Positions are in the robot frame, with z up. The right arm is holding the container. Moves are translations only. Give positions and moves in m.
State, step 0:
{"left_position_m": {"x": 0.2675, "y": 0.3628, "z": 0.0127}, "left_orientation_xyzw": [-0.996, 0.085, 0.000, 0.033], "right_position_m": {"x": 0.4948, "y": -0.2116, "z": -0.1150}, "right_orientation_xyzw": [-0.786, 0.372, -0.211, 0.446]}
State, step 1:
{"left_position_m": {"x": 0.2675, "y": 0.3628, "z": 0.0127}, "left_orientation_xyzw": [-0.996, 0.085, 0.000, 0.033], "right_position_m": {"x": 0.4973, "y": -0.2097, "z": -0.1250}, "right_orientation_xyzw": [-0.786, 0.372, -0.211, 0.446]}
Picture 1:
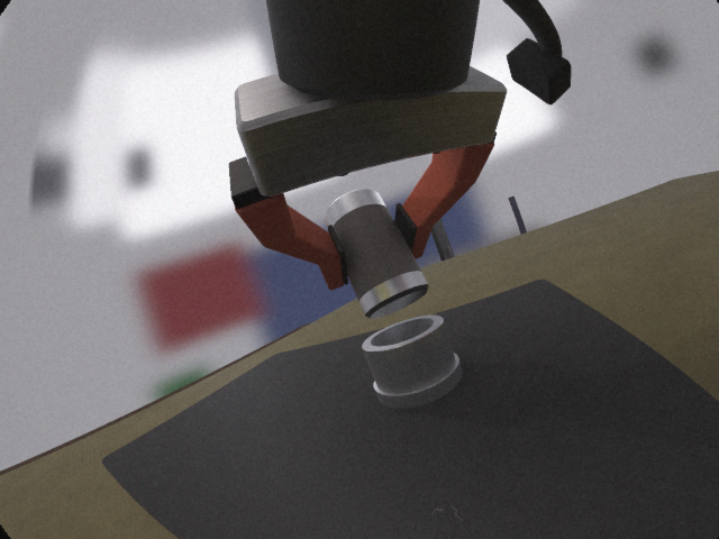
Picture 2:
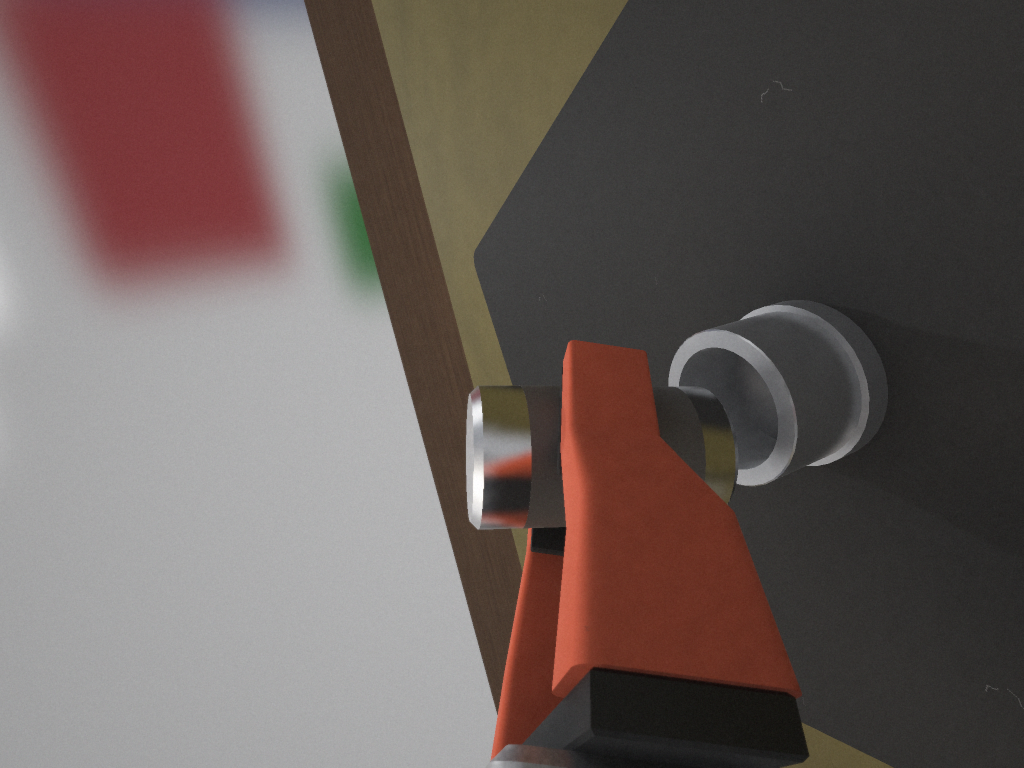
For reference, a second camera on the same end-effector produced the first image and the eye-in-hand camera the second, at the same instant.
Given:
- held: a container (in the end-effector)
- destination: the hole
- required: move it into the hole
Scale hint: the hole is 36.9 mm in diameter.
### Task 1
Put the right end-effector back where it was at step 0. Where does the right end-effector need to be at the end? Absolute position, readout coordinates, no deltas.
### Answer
{"x": 0.4948, "y": -0.2116, "z": -0.1150}
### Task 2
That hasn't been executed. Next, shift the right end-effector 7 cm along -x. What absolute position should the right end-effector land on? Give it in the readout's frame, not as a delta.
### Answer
{"x": 0.4273, "y": -0.2097, "z": -0.1250}
